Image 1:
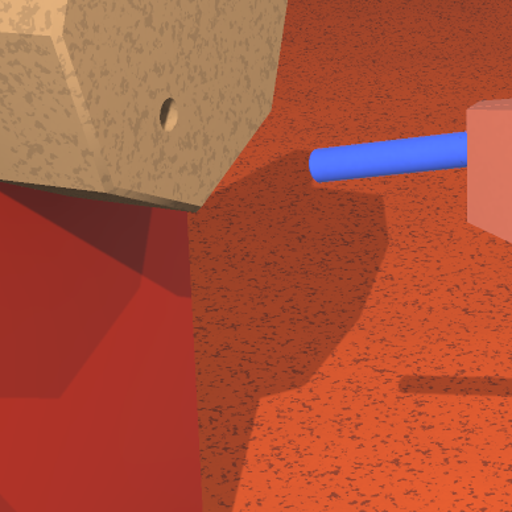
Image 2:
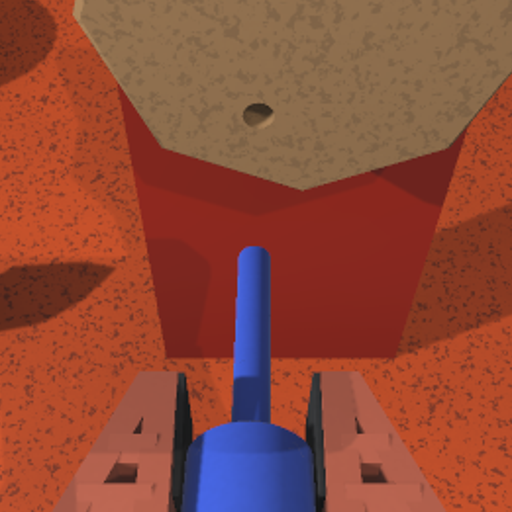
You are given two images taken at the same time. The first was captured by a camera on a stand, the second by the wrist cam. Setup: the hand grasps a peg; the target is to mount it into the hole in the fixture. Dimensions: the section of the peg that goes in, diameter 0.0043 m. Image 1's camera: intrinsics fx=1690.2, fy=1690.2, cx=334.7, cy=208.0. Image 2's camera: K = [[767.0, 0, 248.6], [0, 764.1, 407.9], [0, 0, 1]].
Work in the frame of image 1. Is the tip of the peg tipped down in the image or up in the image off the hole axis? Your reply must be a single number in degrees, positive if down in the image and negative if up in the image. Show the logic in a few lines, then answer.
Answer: Tip at (315, 166)
20 mm back along its center line: (456, 150)
If it were straight, that would be at (461, 182)
The difference has a component of 31.0 px up in the image
At about 8.17 px/mm, that's 31.0 / 8.17 = 3.8 mm
Its rear end leans asin(3.8 / 20) = 11° that way, so its tip points down in the image
Answer: 11
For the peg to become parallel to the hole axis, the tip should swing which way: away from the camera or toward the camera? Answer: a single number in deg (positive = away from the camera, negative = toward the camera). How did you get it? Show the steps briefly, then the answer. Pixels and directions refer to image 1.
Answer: If it were straight, the peg would be seen about 64° from end-on
It's seen about 60° from end-on
Its rear end leans 64 - 60 = 4° toward the camera, so its tip points away from the camera
Answer: -4
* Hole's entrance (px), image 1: (168, 114)
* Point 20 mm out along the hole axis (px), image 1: (302, 128)
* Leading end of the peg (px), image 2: (254, 257)
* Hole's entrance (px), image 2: (258, 116)
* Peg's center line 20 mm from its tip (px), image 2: (252, 364)
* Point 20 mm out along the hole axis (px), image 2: (259, 222)
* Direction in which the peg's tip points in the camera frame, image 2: [0.02, -0.77, 0.64]
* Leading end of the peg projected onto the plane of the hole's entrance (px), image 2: (254, 141)
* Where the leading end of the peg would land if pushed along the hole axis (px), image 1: (168, 149)
